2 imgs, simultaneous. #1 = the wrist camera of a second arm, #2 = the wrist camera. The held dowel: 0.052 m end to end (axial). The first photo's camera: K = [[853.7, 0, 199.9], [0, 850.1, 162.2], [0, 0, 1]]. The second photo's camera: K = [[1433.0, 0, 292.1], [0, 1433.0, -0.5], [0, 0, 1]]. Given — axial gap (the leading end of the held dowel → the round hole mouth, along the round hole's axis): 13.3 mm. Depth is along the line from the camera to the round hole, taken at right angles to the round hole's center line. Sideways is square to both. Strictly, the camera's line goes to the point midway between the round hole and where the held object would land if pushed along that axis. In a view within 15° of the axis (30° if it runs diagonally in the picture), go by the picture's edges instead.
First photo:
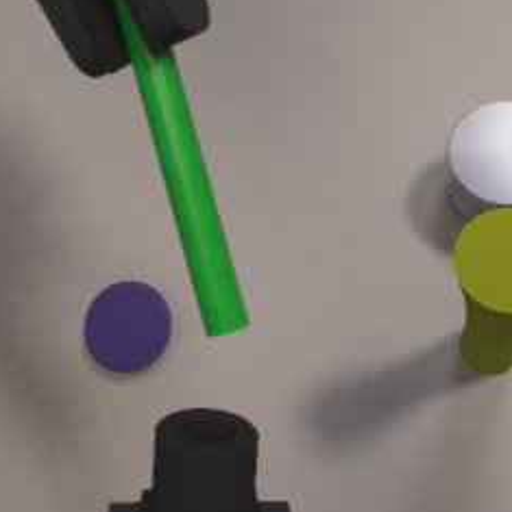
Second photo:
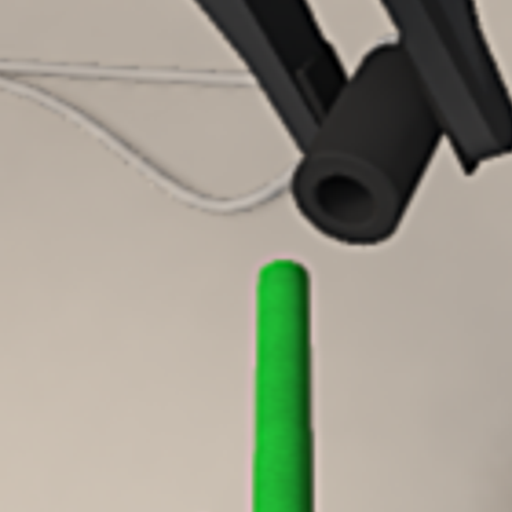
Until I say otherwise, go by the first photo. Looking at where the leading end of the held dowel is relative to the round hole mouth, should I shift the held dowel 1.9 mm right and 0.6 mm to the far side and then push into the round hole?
No. That move goes the wrong way. Tilt the held dowel's rear end 19.0 deg right and 11.3 deg to the near side, pivoting on its tip. Shift the held dowel 1.9 mm left and 0.6 mm to the far side. Then slide it straight in.
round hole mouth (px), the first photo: (207, 428)
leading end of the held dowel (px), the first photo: (228, 330)
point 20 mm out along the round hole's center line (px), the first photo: (215, 276)
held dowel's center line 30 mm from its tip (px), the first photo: (164, 101)
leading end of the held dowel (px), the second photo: (283, 279)
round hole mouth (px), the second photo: (344, 201)
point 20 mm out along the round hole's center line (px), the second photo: (277, 325)
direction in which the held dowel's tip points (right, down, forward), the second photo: [-0.01, -0.55, 0.83]
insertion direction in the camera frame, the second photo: [0.37, -0.51, 0.77]
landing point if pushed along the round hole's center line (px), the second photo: (327, 200)
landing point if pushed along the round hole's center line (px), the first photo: (222, 431)
